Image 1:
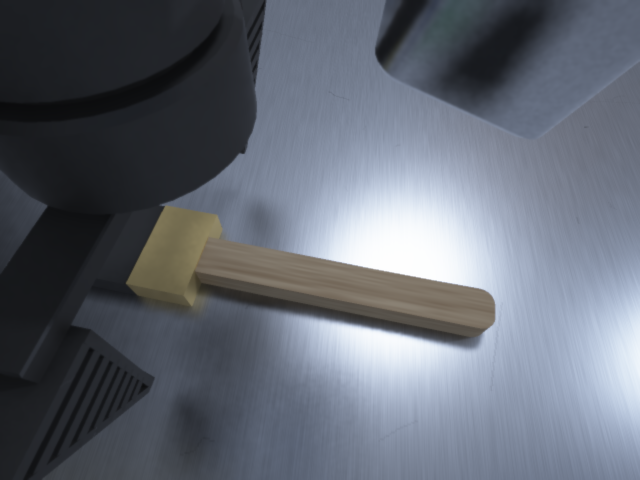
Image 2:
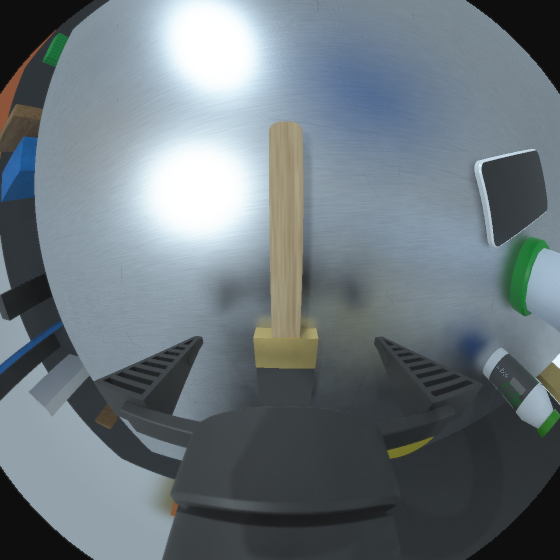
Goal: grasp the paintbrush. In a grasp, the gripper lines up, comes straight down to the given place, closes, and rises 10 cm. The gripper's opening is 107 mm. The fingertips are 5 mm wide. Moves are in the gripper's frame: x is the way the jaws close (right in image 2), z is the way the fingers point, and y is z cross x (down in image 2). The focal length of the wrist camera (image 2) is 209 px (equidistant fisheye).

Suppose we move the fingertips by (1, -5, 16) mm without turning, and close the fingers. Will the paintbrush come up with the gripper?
Yes.

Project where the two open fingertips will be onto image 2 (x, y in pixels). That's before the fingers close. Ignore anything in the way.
(211, 320) and (369, 320)

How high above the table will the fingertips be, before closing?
7 mm

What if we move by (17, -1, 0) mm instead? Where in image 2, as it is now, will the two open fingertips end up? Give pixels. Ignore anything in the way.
(228, 339) and (398, 336)

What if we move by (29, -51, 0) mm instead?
(240, 258) and (429, 261)
